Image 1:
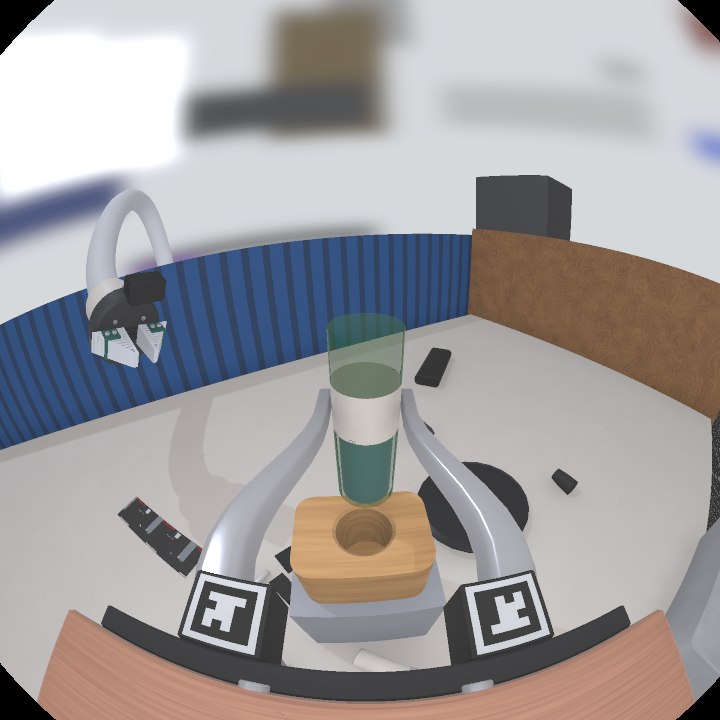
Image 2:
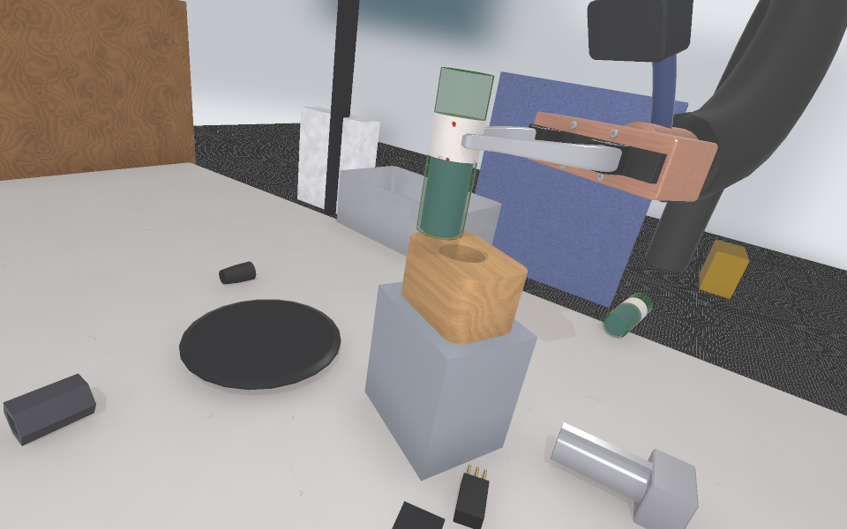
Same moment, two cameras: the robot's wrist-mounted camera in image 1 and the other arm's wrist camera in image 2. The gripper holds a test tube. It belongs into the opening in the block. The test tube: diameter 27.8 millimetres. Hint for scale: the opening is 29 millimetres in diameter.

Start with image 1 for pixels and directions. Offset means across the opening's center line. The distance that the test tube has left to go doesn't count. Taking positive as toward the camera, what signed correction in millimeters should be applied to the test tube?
+18 mm
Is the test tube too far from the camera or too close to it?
Too far from the camera, by 18 mm.
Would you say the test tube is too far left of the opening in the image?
No
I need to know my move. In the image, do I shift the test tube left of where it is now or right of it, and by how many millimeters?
Left of it, 2 mm
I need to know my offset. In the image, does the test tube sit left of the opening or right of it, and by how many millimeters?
Right of it, 2 mm
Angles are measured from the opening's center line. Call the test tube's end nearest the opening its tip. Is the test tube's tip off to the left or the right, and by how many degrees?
The left, 2°
